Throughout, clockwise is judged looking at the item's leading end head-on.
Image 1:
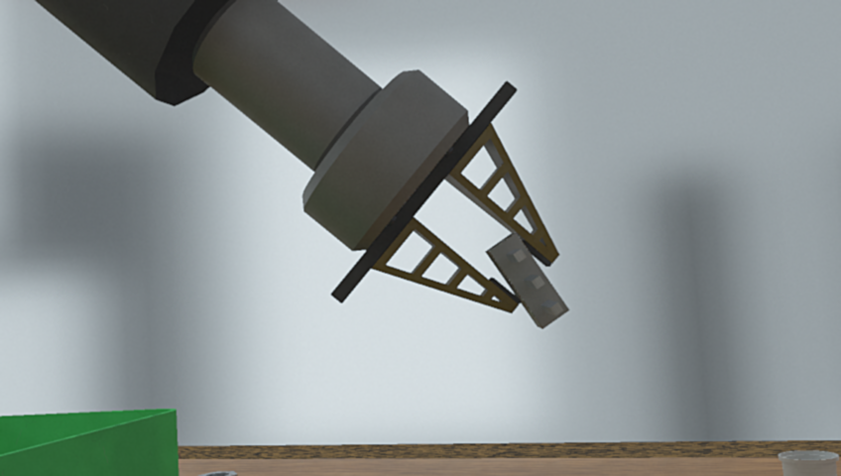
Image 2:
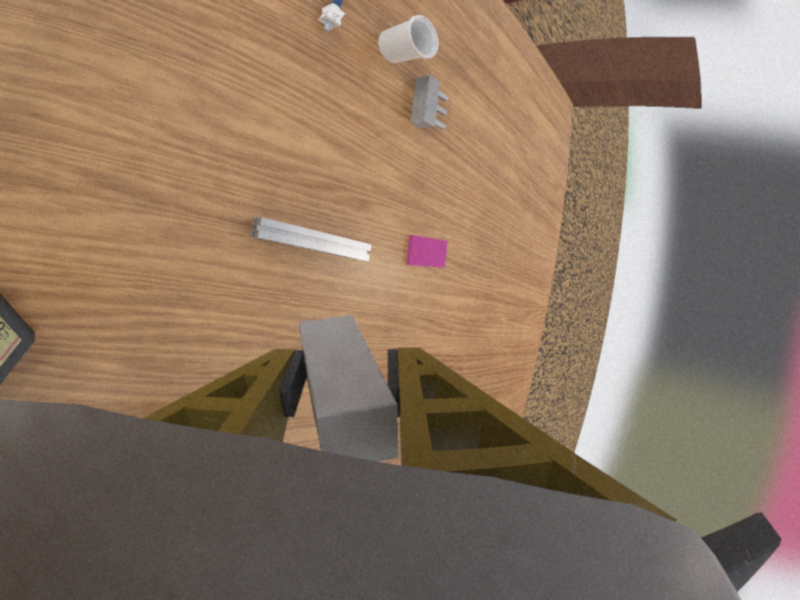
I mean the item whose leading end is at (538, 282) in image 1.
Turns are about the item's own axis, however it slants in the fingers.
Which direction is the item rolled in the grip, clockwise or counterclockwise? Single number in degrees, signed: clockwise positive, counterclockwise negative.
16

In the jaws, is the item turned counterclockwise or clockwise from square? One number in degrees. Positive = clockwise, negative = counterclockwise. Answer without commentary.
16
